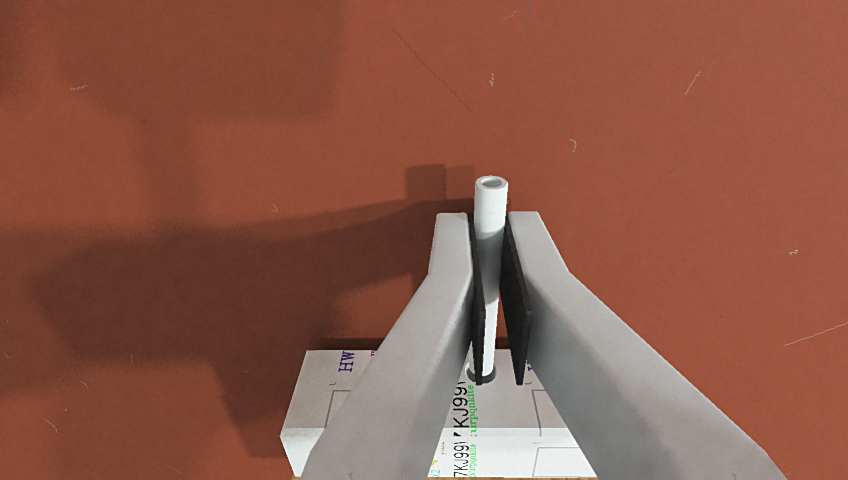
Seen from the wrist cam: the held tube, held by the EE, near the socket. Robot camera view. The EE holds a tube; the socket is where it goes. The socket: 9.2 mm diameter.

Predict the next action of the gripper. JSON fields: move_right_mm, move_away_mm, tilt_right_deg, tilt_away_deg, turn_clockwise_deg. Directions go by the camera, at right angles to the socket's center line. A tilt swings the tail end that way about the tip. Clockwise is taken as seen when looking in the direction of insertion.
{"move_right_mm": 0.0, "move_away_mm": -0.2, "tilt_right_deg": 0, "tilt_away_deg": 0, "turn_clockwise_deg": 0}
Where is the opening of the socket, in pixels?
(480, 370)
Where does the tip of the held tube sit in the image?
(480, 366)
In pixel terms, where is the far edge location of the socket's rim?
(481, 359)
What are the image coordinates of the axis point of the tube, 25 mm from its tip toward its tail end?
(484, 307)
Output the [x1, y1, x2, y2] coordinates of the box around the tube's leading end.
[468, 356, 492, 375]
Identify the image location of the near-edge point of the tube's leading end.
(480, 375)
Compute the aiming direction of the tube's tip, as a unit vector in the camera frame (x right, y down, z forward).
[0.03, 0.83, 0.56]
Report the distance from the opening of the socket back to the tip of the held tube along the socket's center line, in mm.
2.0
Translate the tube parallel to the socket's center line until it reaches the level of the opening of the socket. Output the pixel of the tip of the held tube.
(480, 370)
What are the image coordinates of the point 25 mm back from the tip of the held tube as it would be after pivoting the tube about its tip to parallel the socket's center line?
(484, 307)
